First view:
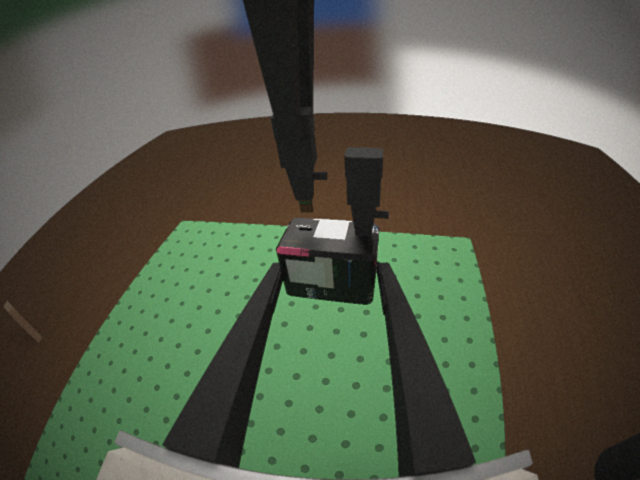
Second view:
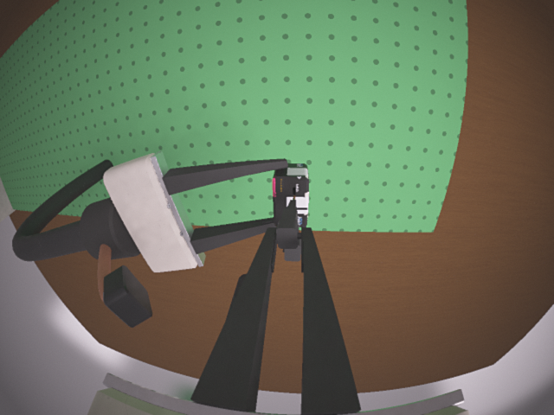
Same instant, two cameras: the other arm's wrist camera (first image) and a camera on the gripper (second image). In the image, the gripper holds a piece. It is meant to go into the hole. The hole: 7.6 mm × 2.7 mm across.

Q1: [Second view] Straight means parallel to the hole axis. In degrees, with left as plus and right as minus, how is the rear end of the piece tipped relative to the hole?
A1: +4.2°
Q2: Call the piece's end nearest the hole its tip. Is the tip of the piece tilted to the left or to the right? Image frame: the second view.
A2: The tip is tilted to the right.
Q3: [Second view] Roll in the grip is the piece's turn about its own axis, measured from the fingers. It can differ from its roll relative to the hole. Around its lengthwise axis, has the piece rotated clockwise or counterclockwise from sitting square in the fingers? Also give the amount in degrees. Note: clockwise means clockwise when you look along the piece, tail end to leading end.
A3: Can't tell exactly from this view: somewhere between 5.0° clockwise and 24.0° counterclockwise. A closer look or another angle would help.
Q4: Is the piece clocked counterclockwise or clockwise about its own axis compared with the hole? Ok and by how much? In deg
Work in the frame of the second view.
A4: Can't tell exactly from this view: probably between 10.0° clockwise and 18.0° counterclockwise. A closer look or another angle would help.
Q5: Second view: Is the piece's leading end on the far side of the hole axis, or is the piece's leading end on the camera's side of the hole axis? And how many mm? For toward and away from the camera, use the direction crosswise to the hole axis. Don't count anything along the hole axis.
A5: far side, 2 mm
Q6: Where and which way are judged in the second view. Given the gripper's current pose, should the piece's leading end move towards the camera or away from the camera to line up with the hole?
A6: towards
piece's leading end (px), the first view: (306, 211)
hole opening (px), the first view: (305, 229)
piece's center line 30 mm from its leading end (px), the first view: (298, 158)
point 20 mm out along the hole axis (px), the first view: (301, 196)
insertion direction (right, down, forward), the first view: [0.08, 0.79, 0.61]
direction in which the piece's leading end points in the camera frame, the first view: [0.10, 0.74, 0.67]
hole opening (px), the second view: (294, 191)
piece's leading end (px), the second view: (294, 199)
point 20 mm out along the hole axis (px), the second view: (293, 202)
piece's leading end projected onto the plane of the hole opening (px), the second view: (294, 193)
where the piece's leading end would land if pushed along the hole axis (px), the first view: (309, 228)
